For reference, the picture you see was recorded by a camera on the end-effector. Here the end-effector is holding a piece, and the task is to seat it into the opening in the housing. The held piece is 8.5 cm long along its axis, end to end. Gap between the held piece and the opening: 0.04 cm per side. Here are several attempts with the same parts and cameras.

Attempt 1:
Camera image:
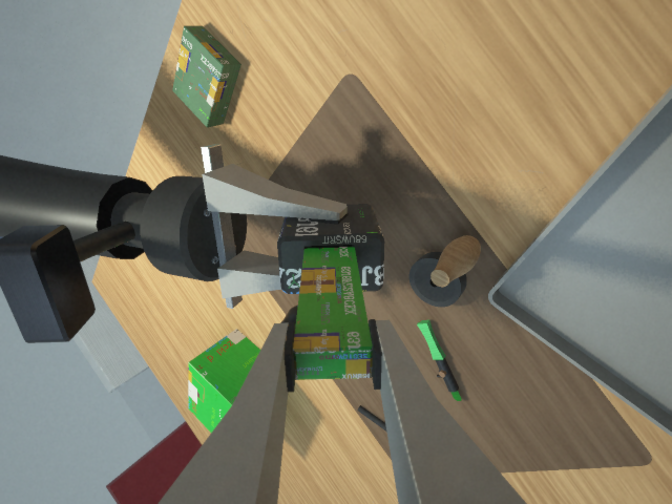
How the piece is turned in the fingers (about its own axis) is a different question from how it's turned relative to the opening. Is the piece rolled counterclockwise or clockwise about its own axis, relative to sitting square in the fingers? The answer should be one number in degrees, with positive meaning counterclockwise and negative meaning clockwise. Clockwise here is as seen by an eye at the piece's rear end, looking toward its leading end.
0.0
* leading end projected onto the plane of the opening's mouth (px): [329, 257]
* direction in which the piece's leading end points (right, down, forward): [0.00, -0.41, 0.91]
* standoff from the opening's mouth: 1 mm

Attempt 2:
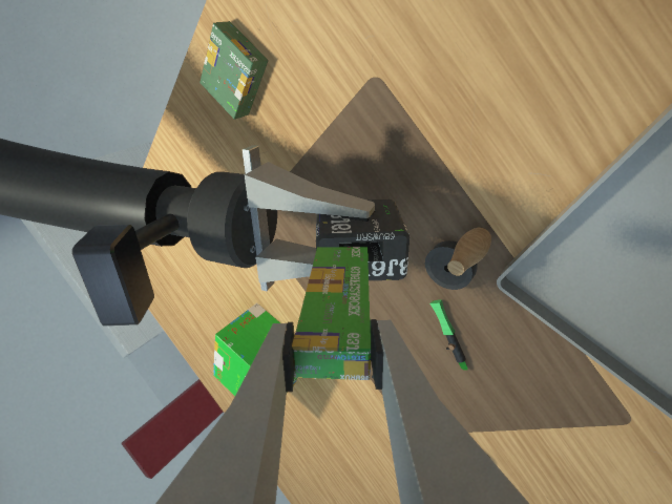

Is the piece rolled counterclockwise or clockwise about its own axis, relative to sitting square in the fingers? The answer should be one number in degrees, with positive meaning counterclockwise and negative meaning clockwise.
-0.2
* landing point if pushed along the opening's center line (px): [340, 233]
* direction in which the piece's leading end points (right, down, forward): [0.08, -0.41, 0.91]
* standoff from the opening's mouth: 30 mm

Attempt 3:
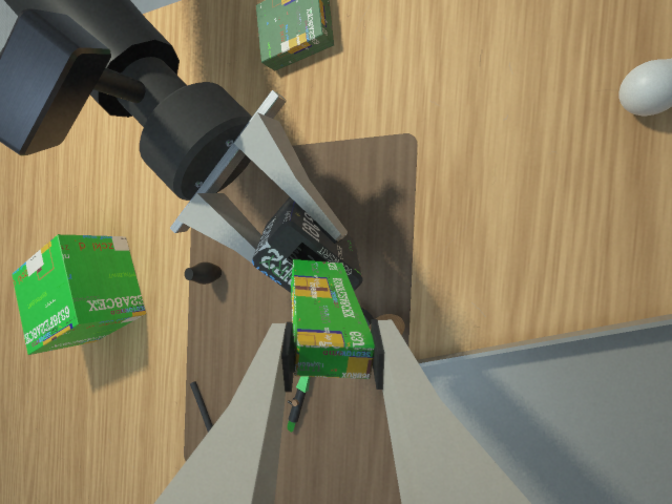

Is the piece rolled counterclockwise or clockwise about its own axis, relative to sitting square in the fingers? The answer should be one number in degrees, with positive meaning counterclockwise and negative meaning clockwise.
-8.5
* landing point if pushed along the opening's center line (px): [316, 265]
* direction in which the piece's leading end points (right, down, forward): [-0.10, -0.30, 0.95]
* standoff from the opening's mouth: 8 mm

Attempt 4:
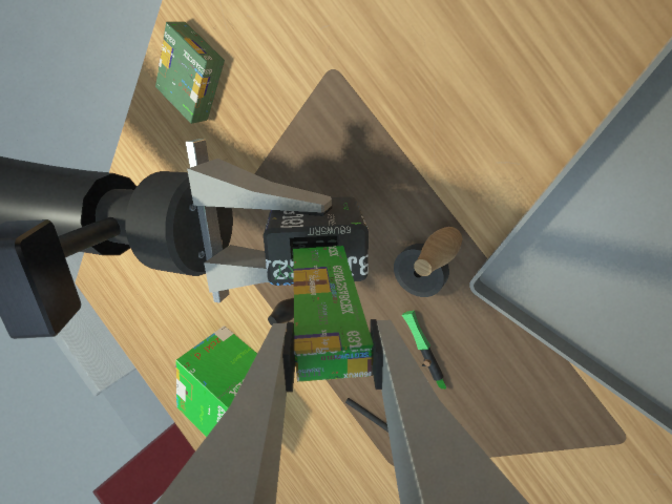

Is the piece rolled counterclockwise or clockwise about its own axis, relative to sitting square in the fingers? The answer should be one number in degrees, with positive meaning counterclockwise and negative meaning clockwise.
0.0
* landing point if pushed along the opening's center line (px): [318, 252]
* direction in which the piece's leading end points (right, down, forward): [-0.08, -0.41, 0.91]
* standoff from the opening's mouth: 8 mm

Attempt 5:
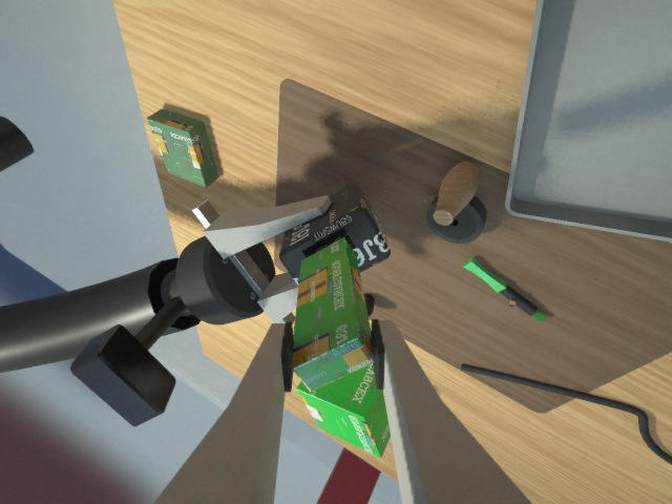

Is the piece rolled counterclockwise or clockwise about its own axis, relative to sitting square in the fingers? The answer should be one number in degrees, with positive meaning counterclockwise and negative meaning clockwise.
+28.9
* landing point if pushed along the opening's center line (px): [328, 249]
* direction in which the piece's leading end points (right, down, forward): [-0.01, -0.41, 0.91]
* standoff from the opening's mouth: 12 mm

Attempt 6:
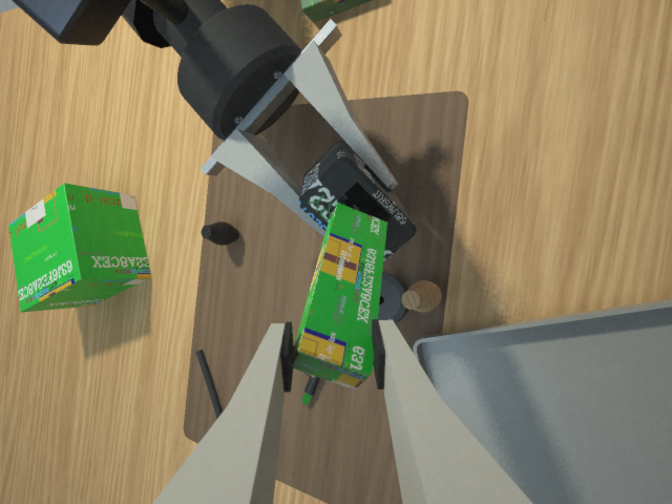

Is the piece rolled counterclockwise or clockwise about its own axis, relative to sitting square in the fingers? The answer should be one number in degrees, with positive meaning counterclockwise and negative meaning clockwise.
-21.4
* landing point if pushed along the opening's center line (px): [356, 217]
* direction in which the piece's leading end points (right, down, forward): [0.18, -0.67, 0.72]
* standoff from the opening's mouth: 6 mm
